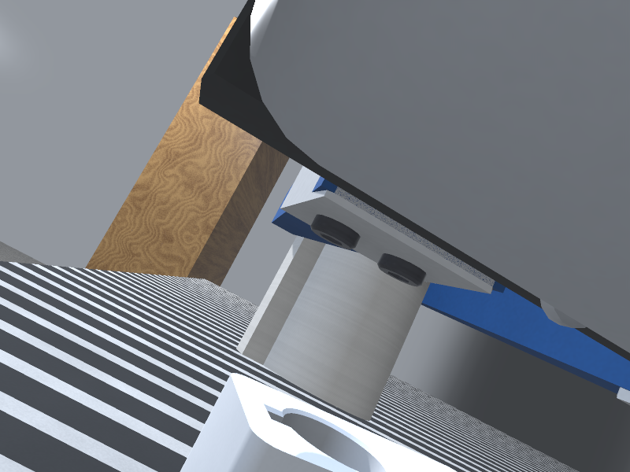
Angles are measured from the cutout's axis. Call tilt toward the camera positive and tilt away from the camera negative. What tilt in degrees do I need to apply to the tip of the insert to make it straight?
-6°
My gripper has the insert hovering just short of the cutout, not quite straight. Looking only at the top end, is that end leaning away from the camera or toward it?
Away from the camera.
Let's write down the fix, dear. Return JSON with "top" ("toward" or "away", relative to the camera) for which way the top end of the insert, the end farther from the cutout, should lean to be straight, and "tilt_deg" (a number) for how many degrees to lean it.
{"top": "toward", "tilt_deg": 6}
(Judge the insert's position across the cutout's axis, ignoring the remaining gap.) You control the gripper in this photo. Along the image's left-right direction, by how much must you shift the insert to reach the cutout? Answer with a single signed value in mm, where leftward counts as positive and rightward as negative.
-11.4 mm
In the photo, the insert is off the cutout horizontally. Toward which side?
The left side
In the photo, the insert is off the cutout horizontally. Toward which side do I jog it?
The right side
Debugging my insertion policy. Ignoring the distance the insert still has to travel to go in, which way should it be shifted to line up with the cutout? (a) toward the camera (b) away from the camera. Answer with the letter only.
b
